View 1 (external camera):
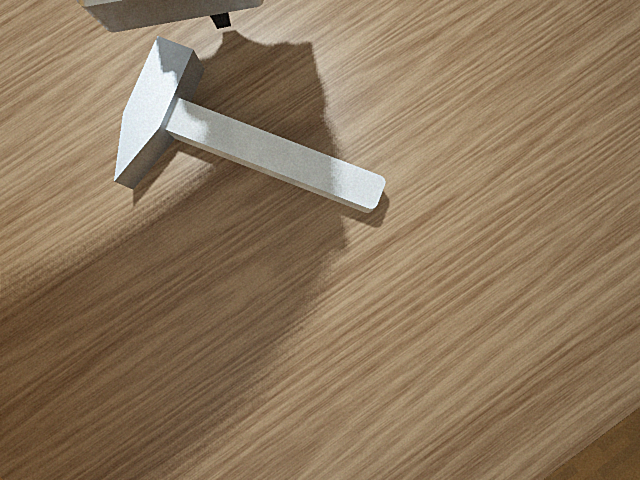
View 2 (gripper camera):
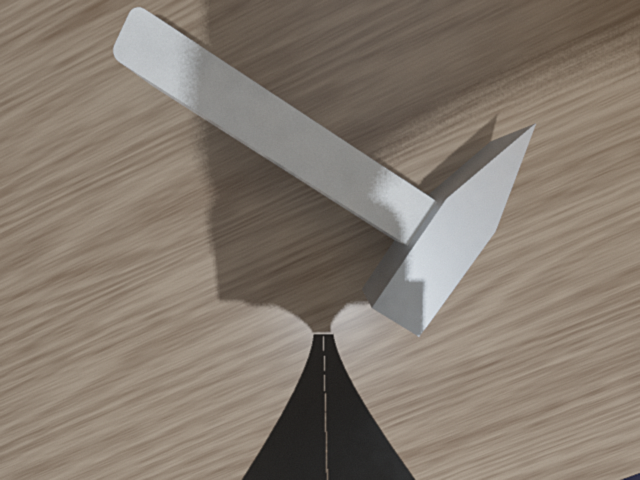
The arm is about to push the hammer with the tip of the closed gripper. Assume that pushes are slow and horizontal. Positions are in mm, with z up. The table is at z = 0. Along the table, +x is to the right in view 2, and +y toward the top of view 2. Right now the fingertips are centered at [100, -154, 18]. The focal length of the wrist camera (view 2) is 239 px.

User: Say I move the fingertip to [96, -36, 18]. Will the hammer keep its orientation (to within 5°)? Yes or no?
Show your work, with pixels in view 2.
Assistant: The push goes from [323, 346] to [316, 117].
In view 2, it goes mostly up.
The center of mass is at [420, 234].
The push's line passes left of the center of mass.
Pushing up, left of the center of mass, turns it clockwise.
Answer: No

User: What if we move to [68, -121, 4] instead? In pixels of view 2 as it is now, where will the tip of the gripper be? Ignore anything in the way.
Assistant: [268, 280]

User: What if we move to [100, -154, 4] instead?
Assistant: [323, 333]

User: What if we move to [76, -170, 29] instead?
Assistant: [276, 387]

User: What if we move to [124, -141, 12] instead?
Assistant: [365, 317]

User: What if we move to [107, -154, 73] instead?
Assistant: [349, 445]

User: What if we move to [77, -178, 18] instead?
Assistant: [282, 384]
